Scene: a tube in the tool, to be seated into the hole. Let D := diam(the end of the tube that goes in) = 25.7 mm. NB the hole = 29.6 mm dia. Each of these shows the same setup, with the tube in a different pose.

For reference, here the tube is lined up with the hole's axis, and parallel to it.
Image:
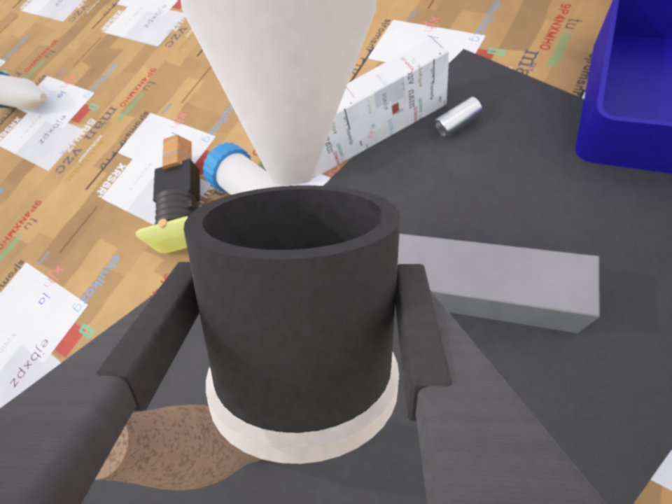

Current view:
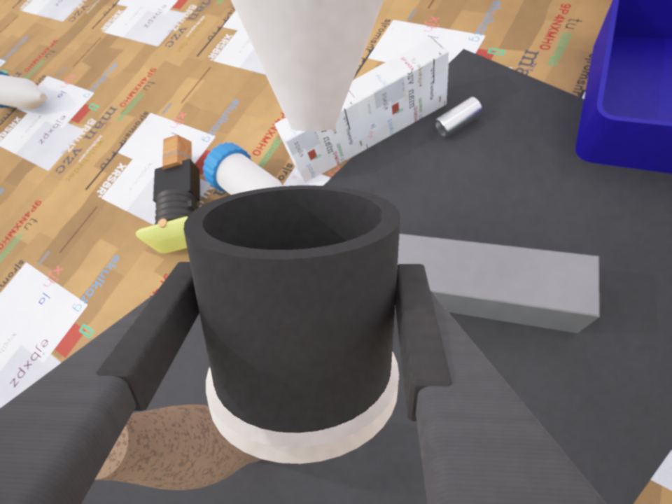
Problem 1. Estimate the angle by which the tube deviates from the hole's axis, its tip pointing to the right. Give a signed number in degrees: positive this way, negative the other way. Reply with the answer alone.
0

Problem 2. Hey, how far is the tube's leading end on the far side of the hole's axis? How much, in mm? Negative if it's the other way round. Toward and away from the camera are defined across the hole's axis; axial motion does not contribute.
-3

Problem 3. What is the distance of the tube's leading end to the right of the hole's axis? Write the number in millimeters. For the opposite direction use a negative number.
4

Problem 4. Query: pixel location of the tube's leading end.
[313, 128]

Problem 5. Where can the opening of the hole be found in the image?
[293, 213]

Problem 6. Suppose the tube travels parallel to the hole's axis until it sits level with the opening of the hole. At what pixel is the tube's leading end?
[316, 217]

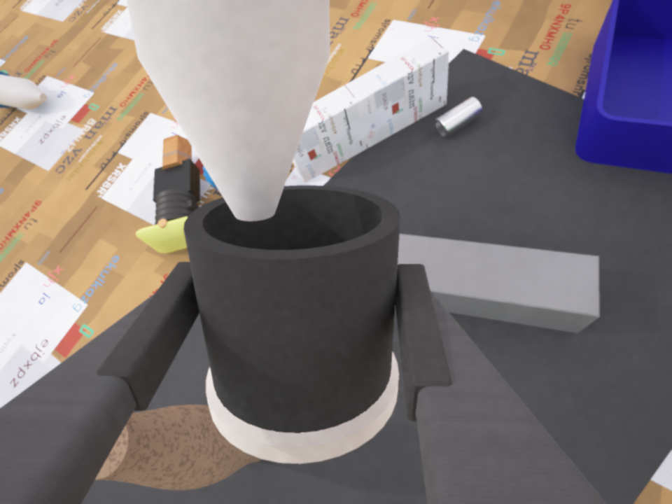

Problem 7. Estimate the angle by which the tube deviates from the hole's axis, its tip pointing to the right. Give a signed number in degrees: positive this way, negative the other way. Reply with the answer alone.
0

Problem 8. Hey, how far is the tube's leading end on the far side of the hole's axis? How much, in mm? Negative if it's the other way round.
0

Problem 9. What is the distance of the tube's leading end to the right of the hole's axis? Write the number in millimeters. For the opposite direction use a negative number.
-6

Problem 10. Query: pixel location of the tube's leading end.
[255, 214]

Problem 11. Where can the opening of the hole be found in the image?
[293, 213]

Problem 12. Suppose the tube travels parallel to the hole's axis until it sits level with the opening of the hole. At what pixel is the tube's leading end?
[255, 216]

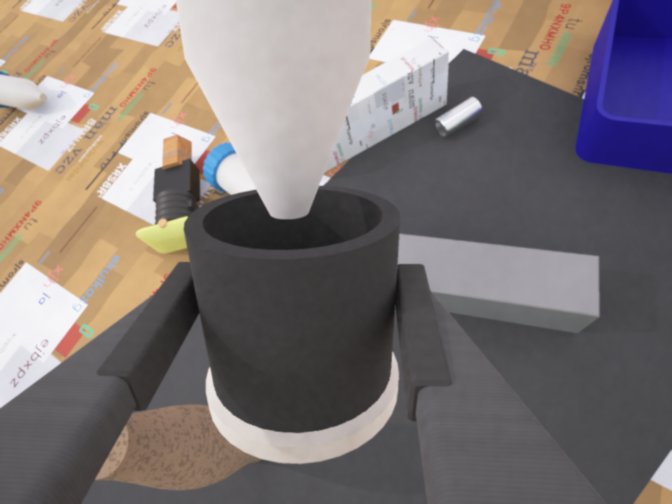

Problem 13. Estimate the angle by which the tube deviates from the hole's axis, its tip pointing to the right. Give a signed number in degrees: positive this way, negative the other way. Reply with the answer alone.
0

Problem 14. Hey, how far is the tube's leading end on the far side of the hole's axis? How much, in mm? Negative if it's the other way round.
0

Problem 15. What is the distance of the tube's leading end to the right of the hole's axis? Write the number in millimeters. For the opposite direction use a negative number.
-1

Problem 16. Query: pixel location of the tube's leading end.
[289, 212]

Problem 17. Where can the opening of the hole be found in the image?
[293, 213]

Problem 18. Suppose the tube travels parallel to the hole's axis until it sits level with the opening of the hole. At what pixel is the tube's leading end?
[289, 213]

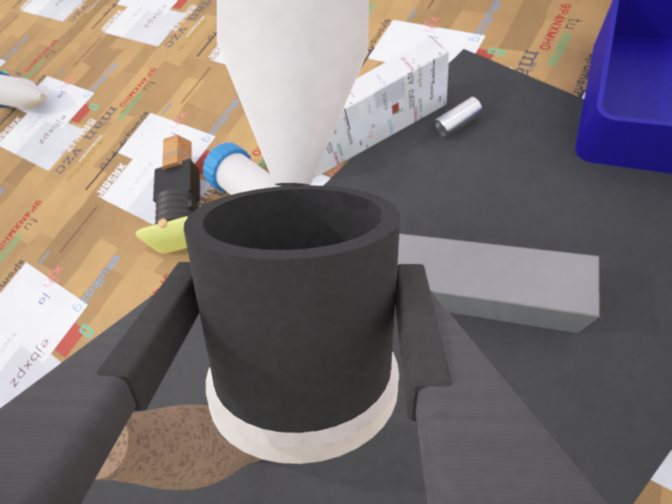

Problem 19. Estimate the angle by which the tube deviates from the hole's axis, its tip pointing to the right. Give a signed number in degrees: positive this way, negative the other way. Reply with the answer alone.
-4

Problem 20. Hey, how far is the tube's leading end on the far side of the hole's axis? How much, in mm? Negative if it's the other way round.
6

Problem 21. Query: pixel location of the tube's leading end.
[292, 184]

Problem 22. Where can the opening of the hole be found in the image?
[293, 213]

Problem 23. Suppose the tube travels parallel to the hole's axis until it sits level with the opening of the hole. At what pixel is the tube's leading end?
[293, 202]

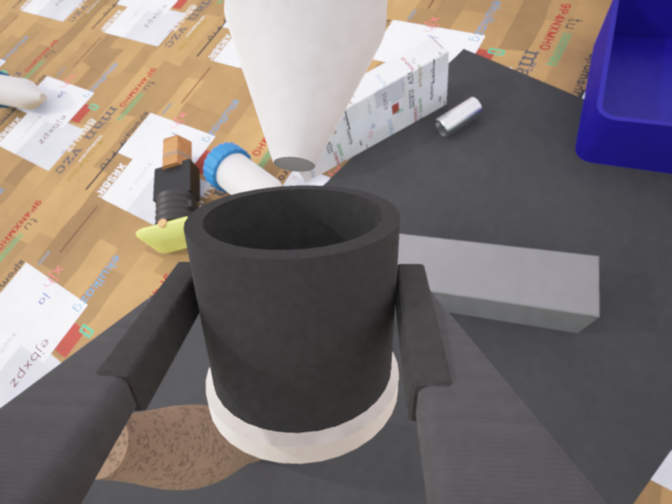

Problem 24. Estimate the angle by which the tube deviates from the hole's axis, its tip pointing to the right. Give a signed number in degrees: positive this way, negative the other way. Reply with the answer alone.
-8

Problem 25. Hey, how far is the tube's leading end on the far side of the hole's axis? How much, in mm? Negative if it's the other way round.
-2

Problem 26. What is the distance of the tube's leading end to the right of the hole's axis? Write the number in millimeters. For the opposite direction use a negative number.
1

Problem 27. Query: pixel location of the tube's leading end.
[294, 164]

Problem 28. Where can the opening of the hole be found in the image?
[293, 213]

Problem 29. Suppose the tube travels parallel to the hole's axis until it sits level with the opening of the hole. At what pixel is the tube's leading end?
[297, 216]
